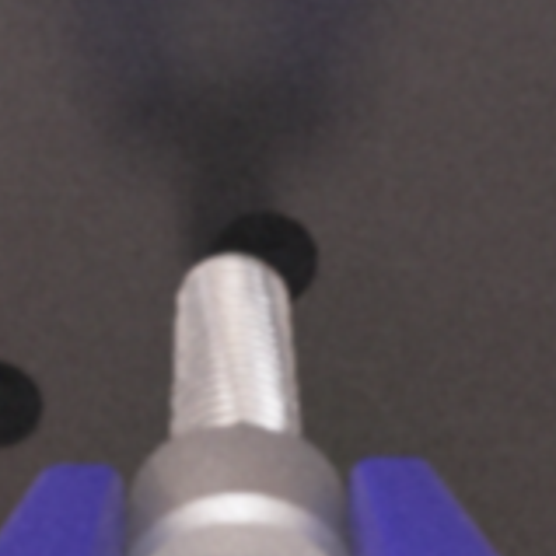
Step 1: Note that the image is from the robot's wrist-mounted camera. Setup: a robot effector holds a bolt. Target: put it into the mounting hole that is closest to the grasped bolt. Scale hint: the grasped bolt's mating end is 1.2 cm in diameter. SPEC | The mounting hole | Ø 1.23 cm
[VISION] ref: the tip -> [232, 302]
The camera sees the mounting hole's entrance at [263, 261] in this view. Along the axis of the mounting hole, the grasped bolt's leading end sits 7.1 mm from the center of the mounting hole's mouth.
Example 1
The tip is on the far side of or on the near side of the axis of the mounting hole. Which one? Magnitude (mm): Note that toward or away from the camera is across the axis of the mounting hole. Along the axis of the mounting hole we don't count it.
Far side, 1.2 mm

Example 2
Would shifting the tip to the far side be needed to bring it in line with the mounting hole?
No

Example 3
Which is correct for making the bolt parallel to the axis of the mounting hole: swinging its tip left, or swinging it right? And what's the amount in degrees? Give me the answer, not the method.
0°

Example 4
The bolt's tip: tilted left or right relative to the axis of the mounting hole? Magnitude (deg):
0°

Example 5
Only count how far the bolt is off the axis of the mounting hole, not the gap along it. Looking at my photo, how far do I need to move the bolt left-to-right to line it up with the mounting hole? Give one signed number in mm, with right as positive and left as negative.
+3.6 mm

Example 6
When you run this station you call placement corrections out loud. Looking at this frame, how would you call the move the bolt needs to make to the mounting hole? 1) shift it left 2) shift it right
2

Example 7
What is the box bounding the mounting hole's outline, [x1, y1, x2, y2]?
[209, 211, 318, 309]

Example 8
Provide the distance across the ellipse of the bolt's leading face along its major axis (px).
107 px

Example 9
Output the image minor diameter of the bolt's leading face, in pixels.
94 px

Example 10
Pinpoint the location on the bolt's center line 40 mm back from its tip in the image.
[237, 529]

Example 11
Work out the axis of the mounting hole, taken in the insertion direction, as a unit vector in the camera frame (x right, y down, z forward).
[-0.03, -0.43, 0.90]

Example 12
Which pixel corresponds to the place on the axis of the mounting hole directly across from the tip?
[265, 291]

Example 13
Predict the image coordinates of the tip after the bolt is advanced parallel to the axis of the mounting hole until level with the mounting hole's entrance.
[232, 272]
